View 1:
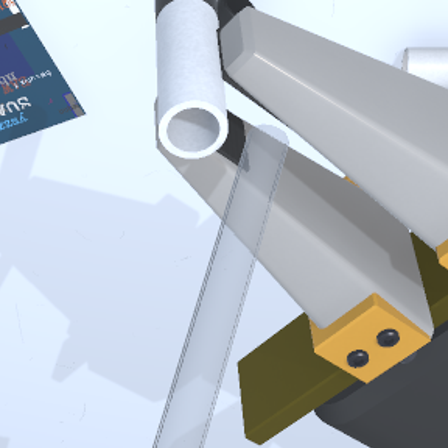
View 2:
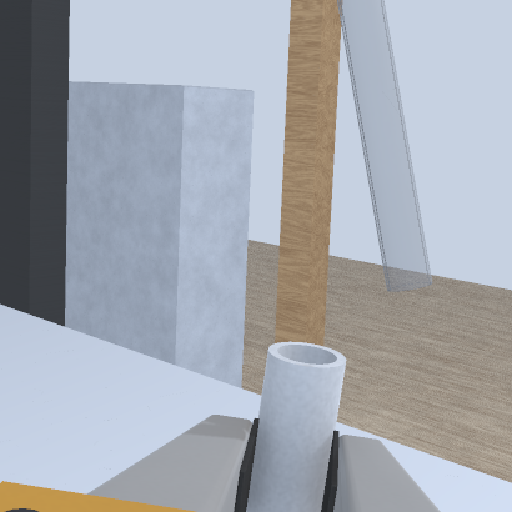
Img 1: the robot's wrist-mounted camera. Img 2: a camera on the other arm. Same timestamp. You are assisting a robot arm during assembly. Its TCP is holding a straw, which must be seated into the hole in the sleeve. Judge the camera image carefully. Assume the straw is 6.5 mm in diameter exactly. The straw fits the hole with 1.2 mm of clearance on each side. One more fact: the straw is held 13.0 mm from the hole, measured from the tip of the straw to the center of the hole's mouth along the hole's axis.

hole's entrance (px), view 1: x=193, y=130
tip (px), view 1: x=268, y=139
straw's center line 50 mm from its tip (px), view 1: x=186, y=417
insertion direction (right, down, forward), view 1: [0.00, -0.78, 0.62]
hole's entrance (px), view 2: x=307, y=354
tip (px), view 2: x=409, y=286
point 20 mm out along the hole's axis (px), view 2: x=327, y=221
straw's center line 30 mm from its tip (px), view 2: x=373, y=76
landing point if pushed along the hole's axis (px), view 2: x=395, y=374
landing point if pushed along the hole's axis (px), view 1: x=261, y=89
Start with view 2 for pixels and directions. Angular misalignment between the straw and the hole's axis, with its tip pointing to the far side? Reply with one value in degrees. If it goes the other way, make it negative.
-4.8
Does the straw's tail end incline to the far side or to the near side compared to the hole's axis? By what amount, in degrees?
far side, 4.8°
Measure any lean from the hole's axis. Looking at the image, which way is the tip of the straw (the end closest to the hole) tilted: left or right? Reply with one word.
right
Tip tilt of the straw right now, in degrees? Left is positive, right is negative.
-18.8°
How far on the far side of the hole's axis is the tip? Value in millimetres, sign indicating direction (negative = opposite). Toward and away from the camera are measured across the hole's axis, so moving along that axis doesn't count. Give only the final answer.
-3
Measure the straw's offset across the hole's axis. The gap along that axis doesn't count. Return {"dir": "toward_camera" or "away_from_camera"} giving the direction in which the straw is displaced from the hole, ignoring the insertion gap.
{"dir": "toward_camera"}
